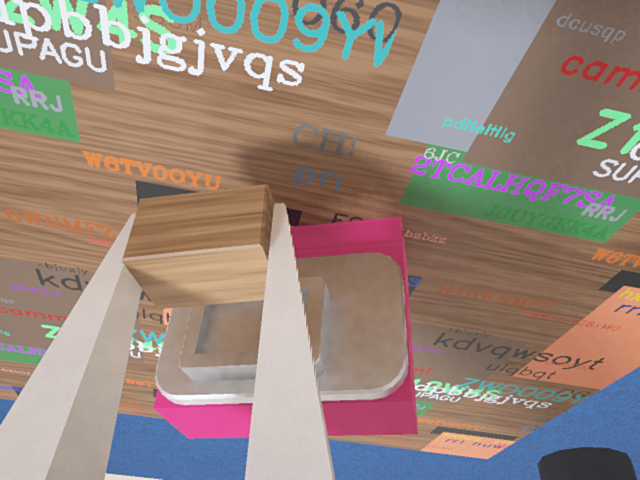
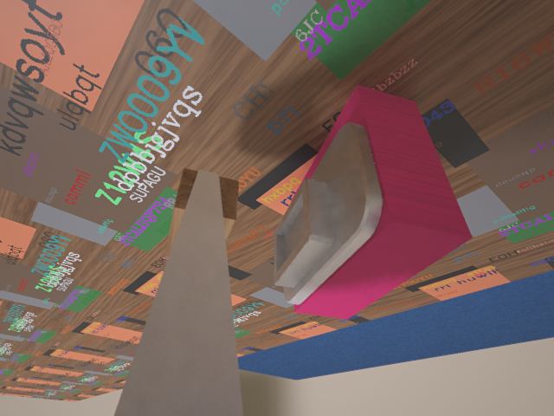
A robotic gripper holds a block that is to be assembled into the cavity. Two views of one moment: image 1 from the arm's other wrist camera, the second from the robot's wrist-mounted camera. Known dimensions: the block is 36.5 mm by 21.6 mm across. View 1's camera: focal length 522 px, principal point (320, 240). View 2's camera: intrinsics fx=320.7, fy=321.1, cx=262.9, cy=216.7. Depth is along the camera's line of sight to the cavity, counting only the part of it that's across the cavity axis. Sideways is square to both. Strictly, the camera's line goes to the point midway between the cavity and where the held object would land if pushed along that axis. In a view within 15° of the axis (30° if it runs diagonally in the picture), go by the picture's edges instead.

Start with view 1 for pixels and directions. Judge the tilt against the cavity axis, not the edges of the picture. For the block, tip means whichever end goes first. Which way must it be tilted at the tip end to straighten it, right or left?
right

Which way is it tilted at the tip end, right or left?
left

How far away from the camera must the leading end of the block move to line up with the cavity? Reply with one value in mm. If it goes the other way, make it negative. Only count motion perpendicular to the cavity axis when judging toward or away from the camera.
1.5

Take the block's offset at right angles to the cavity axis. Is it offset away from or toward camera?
Toward

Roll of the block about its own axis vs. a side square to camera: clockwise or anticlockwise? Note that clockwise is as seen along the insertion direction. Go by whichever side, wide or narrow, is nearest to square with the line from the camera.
clockwise

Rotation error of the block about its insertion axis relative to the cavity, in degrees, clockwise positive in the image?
-2.9

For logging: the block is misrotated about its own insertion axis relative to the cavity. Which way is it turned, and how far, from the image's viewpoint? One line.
counterclockwise 2.9 degrees
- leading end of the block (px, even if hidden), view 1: (224, 273)
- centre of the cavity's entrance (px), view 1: (253, 320)
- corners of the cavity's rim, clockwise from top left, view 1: (207, 295), (309, 288), (304, 348), (194, 353)
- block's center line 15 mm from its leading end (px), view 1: (207, 242)
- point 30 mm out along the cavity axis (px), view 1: (222, 269)
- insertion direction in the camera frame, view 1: [0.20, 0.62, 0.76]
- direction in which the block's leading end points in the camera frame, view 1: [0.16, 0.62, 0.76]
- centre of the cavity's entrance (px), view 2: (288, 234)
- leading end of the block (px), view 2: (227, 225)
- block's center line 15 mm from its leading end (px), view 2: (194, 218)
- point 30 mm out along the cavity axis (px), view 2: (227, 223)
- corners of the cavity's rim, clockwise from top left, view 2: (302, 191), (304, 234), (276, 272), (276, 234)
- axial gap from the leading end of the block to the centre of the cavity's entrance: 29.6 mm
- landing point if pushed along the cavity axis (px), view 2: (289, 236)
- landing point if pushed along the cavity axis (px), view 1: (254, 323)
